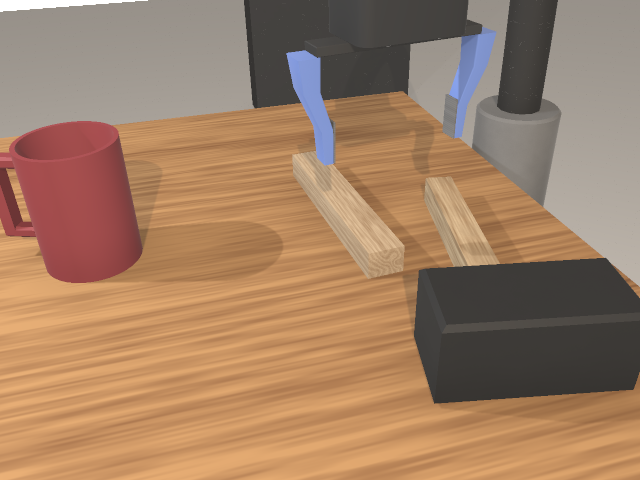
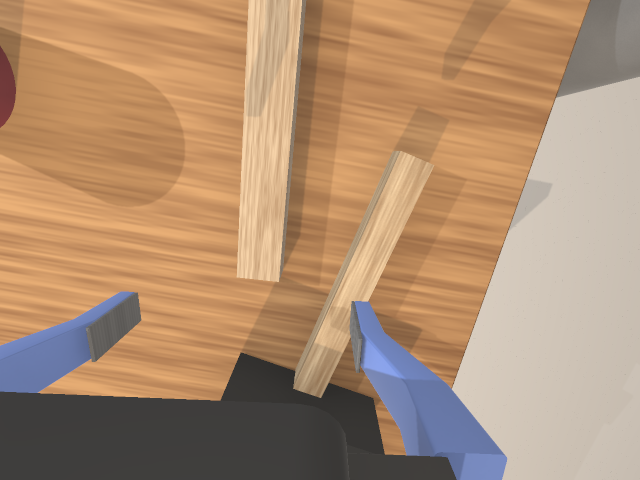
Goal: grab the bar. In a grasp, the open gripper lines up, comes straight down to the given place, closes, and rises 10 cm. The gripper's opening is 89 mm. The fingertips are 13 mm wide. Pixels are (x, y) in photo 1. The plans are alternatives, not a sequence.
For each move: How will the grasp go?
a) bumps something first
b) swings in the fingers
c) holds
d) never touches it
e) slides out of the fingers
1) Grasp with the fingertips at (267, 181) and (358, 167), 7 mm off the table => c
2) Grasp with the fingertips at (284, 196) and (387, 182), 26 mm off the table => d
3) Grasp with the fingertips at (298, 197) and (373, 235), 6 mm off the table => a
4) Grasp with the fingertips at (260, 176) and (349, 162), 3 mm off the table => c
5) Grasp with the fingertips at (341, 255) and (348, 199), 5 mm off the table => a
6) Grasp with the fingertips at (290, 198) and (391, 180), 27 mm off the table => d
